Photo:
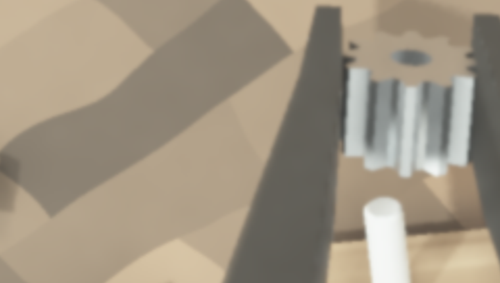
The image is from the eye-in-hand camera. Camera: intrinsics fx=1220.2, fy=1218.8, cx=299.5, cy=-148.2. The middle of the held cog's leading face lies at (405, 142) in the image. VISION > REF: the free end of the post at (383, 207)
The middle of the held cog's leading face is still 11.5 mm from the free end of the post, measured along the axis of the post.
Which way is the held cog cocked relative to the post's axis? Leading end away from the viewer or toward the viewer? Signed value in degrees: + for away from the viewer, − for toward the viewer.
-7.1
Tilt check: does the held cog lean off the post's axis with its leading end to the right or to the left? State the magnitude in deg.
Left, 9.3°
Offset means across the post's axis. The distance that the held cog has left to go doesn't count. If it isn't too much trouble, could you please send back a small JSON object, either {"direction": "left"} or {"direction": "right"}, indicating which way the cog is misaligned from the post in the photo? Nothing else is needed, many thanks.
{"direction": "right"}
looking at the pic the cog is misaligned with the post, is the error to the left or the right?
to the right
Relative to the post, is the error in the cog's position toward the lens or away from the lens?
Away from the lens
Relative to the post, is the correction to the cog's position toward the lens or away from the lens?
Toward the lens
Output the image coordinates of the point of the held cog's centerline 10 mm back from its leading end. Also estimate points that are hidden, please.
(409, 84)
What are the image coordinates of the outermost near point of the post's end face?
(384, 217)
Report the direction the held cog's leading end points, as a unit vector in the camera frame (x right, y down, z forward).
[-0.04, 0.97, 0.23]
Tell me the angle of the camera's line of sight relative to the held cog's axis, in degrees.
63.4°
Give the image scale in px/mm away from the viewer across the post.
3.8
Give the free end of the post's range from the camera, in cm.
20.8 cm
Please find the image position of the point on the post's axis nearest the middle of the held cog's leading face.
(376, 148)
